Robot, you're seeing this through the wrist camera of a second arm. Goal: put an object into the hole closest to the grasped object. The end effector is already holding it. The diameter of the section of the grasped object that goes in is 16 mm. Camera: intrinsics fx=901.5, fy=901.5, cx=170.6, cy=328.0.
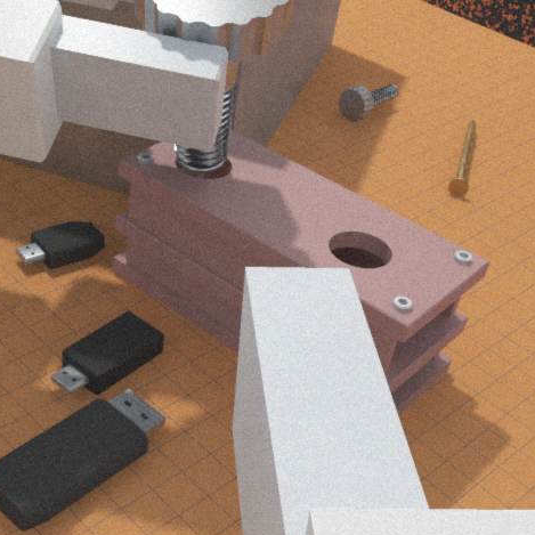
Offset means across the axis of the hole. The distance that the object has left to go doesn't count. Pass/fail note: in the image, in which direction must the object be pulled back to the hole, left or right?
Right

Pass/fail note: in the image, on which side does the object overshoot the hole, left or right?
Left

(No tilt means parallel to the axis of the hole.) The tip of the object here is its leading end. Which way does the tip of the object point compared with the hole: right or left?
Right

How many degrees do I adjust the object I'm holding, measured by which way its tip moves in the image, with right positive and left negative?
-2°

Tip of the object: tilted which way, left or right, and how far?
2° to the right

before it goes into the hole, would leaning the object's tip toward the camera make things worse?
no

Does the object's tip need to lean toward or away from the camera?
It needs to lean toward the camera.
